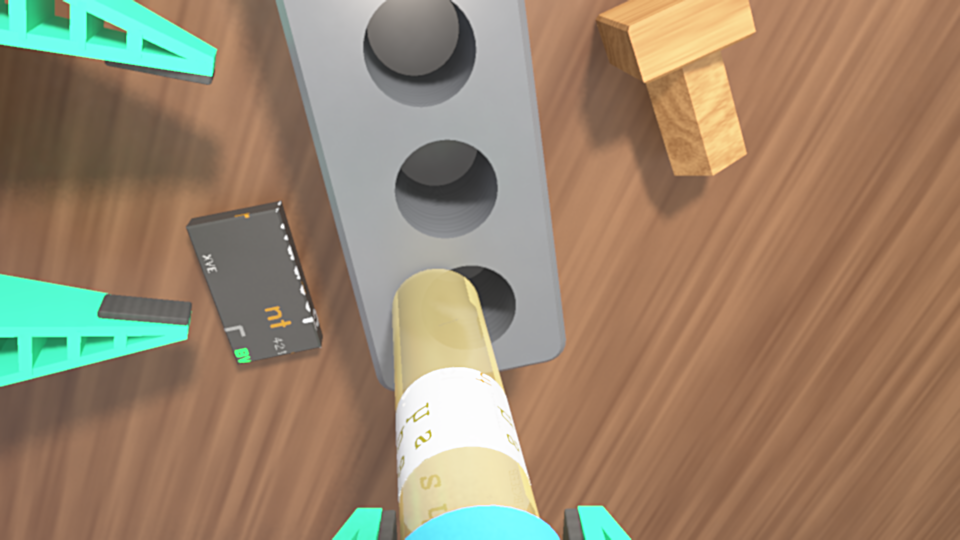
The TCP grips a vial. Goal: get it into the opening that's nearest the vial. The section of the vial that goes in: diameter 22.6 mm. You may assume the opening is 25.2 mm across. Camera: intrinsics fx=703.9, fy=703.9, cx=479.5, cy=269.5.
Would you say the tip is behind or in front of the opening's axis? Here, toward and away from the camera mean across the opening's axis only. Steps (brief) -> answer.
Tip at [435, 306], opening at [469, 308]
Gap along the axis ≈ 0.2 mm
Pushed straight in, it lands at [435, 306]
Its miss has a component of 8.7 px toward the viewer
Scale that way ≈ 3.36 px/mm
Offset = 8.7 / 3.36 = 2.6 mm
=> In front
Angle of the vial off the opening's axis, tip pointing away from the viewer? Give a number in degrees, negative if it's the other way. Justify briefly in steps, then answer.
If it were straight, the vial would be seen about 28° from end-on
It's seen about 28° from end-on
Its tail end leans 28 - 28 = 0°
=> 0
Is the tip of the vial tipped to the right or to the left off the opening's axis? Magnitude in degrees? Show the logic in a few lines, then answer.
Tip at [435, 306]
50 mm back along its center line: [454, 424]
If it were straight, that would be at [452, 425]
The difference has a component of 1.9 px to the right
At about 5.09 px/mm, that's 1.9 / 5.09 = 0.4 mm
Its tail end leans asin(0.4 / 50) = 0° that way
=> 0 deg
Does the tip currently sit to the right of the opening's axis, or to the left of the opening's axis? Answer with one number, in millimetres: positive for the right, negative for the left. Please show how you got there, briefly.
Tip at [435, 306], opening at [469, 308]
Gap along the axis ≈ 0.2 mm
Pushed straight in, it lands at [435, 306]
Its miss has a component of 32.4 px to the left
Scale that way ≈ 3.82 px/mm
Offset = 32.4 / 3.82 = 8.5 mm
=> -8.5
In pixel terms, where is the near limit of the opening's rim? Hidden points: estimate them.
[461, 266]
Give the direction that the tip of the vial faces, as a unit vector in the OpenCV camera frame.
[-0.13, -0.42, 0.90]
